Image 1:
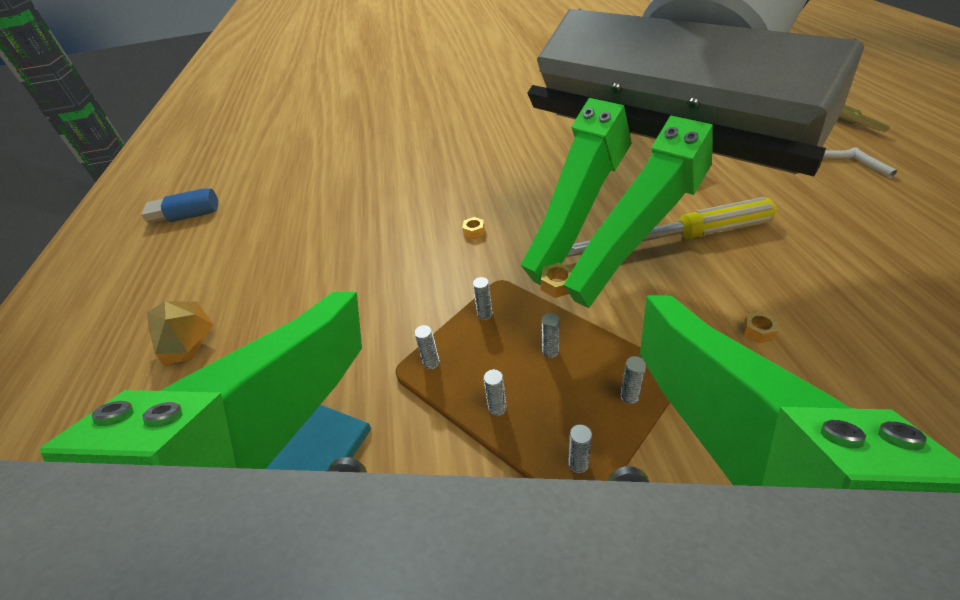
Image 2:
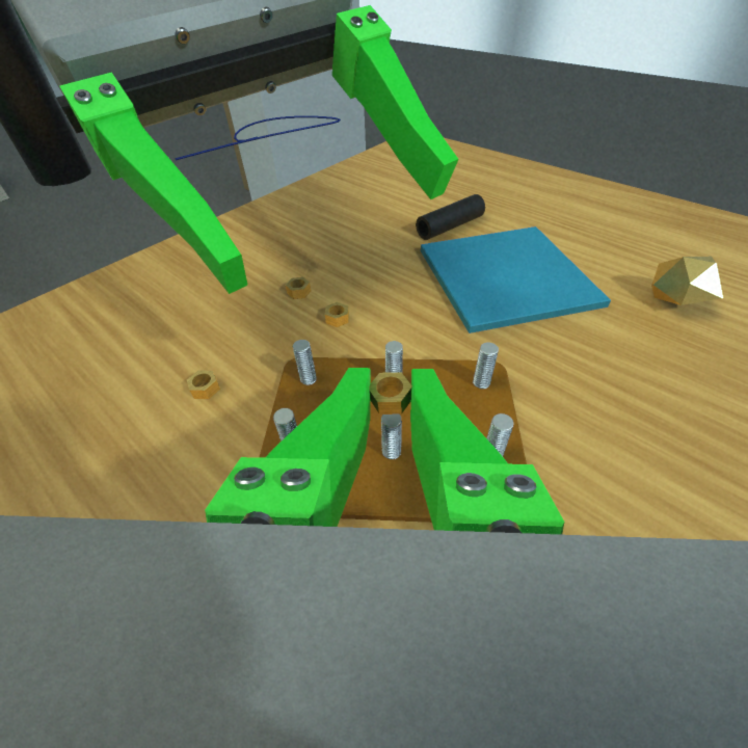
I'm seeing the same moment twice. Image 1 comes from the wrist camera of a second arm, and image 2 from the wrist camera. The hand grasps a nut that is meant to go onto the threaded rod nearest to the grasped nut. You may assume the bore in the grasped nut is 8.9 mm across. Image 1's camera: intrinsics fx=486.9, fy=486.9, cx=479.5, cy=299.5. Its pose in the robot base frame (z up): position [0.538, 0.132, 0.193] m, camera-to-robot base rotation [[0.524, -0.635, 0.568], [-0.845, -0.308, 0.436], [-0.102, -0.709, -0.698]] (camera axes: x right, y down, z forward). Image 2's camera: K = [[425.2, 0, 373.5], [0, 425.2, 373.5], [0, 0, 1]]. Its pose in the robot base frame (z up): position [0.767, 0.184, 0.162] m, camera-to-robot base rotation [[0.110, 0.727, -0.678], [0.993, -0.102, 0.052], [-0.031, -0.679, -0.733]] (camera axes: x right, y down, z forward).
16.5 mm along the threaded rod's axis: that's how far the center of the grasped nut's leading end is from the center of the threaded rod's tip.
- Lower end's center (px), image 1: [556, 286]
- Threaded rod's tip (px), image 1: [550, 318]
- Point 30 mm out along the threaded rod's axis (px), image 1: [550, 267]
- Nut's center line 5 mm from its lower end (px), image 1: [557, 277]
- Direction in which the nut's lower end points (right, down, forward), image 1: [0.05, 0.68, 0.73]
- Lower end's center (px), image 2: [391, 399]
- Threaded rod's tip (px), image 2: [391, 418]
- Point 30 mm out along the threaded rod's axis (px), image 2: [391, 363]
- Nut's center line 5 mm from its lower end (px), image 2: [390, 390]
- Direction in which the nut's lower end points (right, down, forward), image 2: [0.10, 0.68, 0.73]
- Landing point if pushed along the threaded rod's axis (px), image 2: [391, 428]
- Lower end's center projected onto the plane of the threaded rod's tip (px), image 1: [556, 313]
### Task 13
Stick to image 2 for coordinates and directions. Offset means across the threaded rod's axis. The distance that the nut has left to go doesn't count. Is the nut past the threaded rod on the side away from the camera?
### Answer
No
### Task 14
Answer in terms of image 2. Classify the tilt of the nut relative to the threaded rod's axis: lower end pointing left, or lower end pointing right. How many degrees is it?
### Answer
Right, 4°
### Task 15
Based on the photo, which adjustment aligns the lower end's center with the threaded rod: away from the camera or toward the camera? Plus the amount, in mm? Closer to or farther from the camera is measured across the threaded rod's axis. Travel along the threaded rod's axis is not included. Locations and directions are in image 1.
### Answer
Toward, 4 mm
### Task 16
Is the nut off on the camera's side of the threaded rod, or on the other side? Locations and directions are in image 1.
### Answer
the other side
